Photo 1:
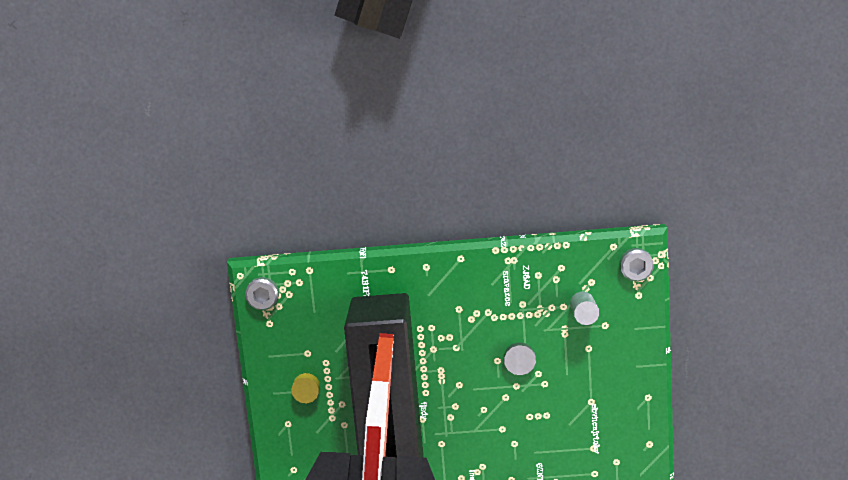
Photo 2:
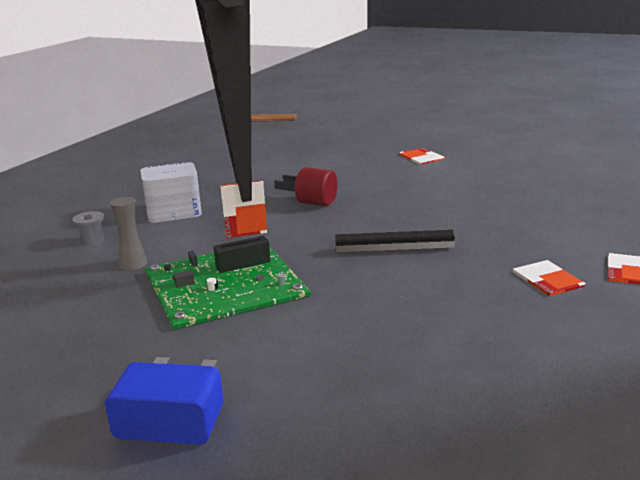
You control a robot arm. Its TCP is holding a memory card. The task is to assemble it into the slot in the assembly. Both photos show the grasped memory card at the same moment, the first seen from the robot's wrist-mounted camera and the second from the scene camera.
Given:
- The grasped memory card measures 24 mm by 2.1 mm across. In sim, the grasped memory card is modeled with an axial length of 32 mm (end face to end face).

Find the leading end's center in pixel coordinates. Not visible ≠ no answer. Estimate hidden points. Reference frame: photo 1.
(381, 408)

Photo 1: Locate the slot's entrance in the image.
(384, 417)

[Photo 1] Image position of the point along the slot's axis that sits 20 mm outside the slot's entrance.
(377, 478)

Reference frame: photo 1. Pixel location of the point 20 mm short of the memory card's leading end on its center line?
(374, 469)

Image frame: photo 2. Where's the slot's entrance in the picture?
(241, 243)

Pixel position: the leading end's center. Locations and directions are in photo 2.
(246, 235)

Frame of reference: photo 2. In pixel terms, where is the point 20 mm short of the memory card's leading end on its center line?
(243, 203)

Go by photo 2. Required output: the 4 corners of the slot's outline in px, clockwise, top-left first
(220, 246), (260, 238), (261, 239), (221, 248)

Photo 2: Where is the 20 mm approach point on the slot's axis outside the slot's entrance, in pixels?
(238, 211)

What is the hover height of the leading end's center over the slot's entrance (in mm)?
5 mm

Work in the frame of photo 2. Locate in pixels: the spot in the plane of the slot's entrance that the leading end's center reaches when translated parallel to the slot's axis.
(247, 242)

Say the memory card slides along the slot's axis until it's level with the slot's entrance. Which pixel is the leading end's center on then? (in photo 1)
(383, 396)

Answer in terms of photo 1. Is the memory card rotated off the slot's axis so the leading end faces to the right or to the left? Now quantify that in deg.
0°

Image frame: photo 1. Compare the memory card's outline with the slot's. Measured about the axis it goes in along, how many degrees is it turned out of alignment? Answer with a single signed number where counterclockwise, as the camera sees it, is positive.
-9 degrees

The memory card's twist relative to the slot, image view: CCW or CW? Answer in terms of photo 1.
CW

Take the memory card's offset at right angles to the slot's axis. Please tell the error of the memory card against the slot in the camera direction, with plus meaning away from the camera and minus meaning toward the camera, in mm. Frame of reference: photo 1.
-4 mm

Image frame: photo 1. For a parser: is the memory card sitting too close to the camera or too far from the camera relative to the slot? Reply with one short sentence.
It is too close to the camera.

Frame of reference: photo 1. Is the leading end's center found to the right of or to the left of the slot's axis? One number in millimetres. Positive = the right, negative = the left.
-1

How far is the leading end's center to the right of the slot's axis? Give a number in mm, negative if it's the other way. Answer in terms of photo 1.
-1
